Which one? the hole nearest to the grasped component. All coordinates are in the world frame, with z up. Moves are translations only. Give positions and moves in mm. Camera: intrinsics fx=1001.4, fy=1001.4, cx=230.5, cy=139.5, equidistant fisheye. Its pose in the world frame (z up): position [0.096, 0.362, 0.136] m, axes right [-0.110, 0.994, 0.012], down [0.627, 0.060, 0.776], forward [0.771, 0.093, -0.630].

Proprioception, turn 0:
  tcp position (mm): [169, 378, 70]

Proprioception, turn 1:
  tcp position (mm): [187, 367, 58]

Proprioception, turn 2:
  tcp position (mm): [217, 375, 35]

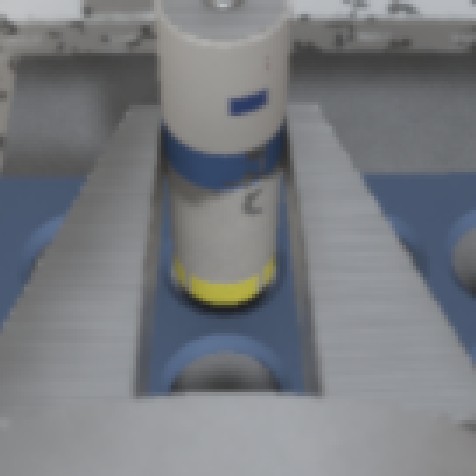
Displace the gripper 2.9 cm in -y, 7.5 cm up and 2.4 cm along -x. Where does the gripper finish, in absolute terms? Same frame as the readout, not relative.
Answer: [193, 346, 110]
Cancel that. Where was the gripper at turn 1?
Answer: [187, 367, 58]
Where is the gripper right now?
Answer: [217, 375, 35]
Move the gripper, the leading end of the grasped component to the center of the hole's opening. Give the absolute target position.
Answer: [225, 376, 31]
